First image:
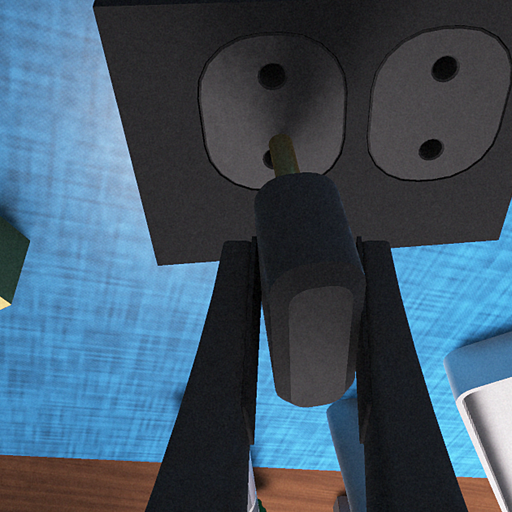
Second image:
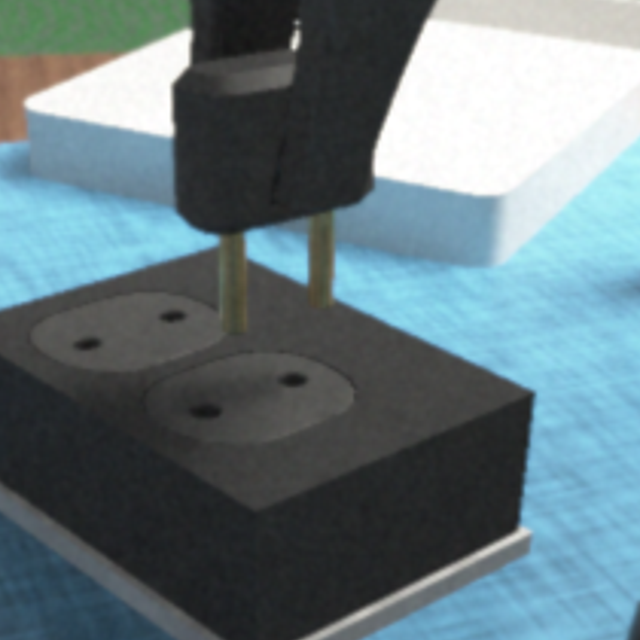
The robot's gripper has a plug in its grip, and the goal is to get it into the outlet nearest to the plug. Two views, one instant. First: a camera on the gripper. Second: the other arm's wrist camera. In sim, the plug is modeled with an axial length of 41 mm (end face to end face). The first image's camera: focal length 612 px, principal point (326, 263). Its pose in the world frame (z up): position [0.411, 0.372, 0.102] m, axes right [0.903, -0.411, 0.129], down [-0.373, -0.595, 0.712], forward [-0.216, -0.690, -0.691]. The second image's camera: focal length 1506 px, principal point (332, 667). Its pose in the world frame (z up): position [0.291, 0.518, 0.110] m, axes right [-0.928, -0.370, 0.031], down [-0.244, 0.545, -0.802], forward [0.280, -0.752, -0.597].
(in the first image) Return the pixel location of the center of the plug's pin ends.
(281, 181)
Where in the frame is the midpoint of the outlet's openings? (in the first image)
(274, 119)
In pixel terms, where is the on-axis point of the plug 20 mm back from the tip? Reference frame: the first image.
(297, 256)
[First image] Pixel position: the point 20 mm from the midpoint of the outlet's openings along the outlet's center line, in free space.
(282, 181)
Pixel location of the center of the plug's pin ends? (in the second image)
(278, 318)
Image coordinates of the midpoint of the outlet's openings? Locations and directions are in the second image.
(249, 395)
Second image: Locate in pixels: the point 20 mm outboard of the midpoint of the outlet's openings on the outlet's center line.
(249, 281)
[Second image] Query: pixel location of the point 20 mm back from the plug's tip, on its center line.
(277, 196)
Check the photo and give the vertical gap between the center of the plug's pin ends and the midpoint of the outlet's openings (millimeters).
12
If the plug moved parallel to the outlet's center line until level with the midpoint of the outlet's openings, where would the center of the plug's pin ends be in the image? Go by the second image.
(277, 383)
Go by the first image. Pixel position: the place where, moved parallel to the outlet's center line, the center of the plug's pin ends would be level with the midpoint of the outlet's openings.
(277, 146)
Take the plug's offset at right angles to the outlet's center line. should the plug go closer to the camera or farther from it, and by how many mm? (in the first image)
closer to the camera, 6 mm
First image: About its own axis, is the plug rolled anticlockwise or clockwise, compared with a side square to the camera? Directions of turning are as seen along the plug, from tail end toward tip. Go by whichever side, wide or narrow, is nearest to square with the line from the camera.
Clockwise
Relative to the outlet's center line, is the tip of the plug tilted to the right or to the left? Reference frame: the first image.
Left
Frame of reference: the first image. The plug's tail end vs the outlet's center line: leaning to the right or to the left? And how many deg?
3° right
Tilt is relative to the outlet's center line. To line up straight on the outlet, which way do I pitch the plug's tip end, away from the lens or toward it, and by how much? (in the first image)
Away from the lens, 2°
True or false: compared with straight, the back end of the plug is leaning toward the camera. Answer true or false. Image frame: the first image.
false
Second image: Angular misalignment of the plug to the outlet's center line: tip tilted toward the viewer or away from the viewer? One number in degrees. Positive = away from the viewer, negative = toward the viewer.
-4
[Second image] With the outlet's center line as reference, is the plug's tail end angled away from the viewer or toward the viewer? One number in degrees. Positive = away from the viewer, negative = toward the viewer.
+4
